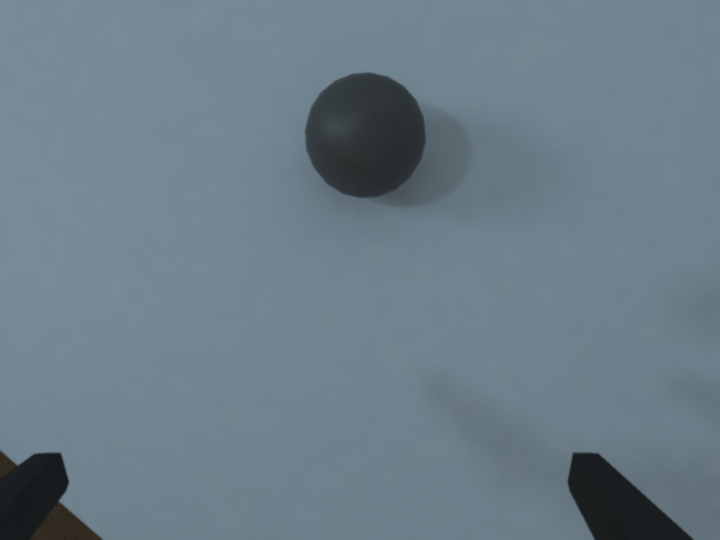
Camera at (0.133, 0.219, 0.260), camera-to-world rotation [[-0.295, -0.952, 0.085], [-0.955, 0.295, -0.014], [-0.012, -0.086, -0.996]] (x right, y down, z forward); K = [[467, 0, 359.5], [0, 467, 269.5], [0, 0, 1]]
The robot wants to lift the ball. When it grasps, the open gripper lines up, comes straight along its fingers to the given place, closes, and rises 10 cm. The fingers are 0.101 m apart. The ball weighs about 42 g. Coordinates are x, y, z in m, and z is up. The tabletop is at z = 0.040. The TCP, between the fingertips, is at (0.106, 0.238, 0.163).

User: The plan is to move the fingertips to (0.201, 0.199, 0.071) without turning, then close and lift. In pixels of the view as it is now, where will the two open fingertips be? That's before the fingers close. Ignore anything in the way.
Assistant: (242, 139) and (485, 137)

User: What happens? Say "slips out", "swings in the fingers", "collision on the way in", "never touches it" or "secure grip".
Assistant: secure grip
